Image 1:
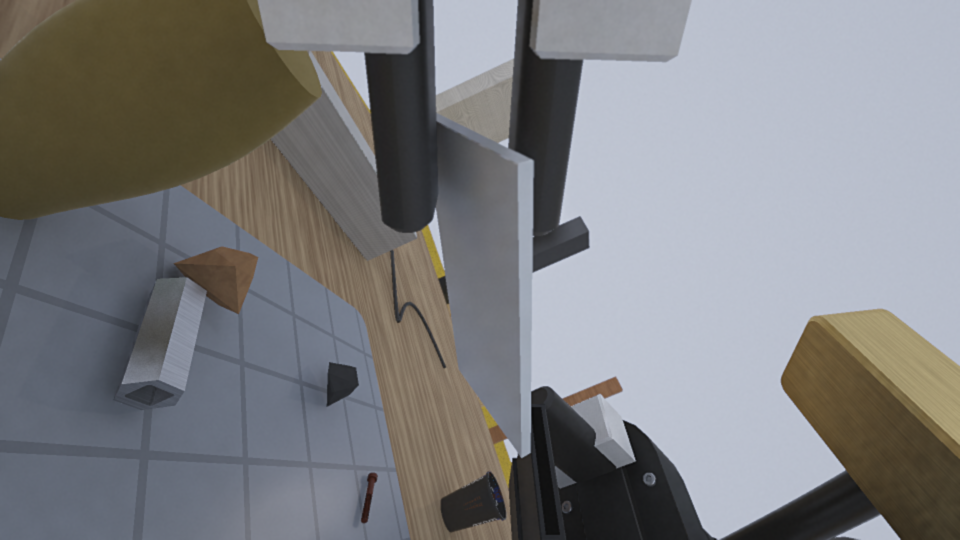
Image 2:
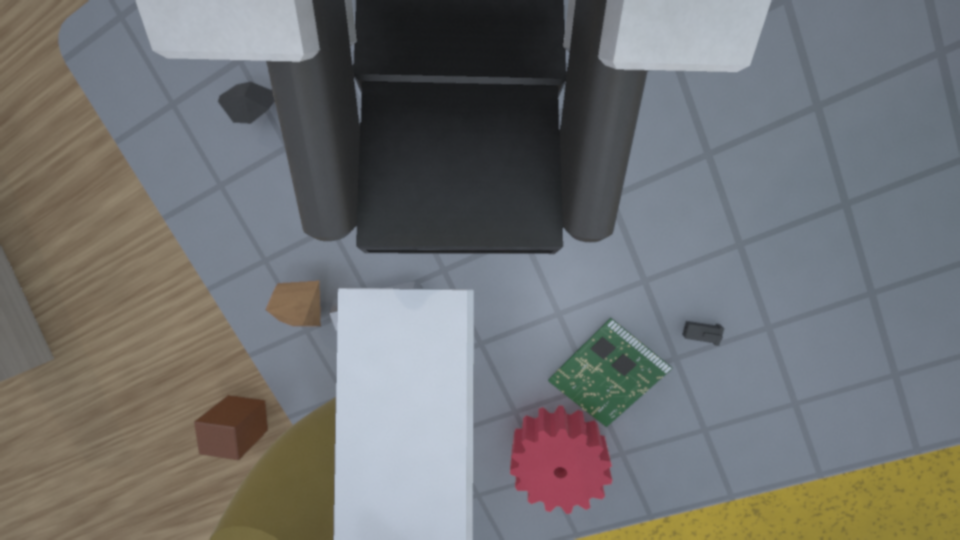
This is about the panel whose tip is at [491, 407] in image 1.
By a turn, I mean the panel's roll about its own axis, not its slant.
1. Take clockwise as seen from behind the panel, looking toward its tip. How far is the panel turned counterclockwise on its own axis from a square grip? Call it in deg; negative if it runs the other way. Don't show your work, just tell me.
30
